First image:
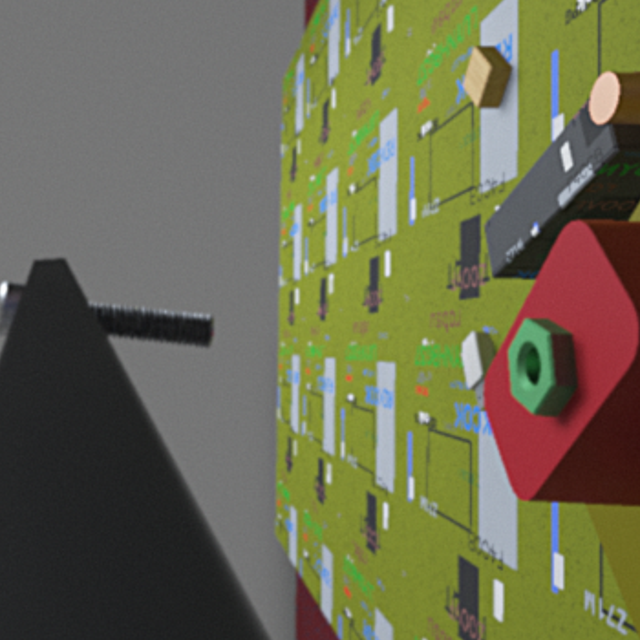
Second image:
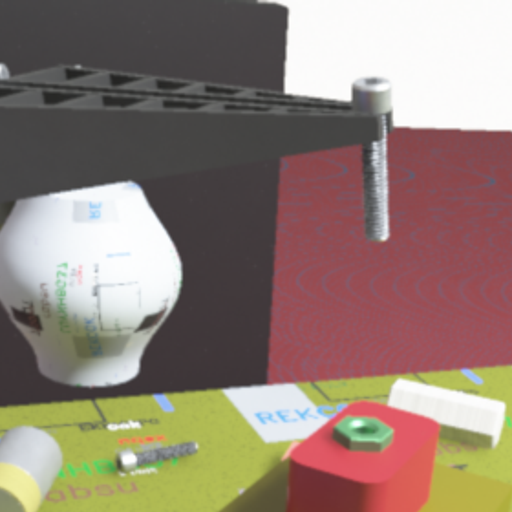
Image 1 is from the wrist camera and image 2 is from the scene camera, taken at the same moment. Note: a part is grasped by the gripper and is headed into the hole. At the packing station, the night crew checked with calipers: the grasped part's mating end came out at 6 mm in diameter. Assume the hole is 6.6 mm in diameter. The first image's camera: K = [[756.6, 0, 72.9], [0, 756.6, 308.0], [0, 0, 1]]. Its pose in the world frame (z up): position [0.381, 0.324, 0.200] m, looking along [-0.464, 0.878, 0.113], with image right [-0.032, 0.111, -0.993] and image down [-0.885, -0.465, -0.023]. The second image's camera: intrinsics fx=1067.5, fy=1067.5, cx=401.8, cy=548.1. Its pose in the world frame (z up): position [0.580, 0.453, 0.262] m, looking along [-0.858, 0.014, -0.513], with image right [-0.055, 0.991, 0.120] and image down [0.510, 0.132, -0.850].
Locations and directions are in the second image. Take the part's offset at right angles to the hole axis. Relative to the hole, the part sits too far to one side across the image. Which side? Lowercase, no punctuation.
left
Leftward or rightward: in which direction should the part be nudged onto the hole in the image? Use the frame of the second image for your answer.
Rightward
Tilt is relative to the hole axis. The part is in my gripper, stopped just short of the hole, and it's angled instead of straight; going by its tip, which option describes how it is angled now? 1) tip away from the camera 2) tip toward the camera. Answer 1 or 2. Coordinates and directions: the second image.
1
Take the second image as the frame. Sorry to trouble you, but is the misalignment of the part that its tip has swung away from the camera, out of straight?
Yes
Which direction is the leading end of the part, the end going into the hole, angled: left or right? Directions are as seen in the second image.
right
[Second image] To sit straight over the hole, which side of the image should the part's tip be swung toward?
Left
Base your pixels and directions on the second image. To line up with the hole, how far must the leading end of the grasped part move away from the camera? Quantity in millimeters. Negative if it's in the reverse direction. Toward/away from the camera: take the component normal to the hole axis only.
+6
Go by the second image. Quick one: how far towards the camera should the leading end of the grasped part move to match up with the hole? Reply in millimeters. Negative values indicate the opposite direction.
-6
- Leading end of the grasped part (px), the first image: [209, 331]
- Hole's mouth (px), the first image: [528, 366]
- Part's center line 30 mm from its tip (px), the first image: [37, 312]
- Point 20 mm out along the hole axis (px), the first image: [406, 362]
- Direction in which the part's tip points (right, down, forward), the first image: [0.99, 0.11, 0.08]
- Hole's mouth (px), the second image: [363, 427]
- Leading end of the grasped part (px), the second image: [376, 236]
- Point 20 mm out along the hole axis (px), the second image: [371, 359]
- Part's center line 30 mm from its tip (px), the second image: [372, 111]
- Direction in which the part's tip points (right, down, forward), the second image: [0.02, 0.76, 0.65]
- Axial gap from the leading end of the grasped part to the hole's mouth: 54 mm
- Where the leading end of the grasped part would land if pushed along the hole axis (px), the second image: [355, 436]
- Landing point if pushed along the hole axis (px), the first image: [542, 340]
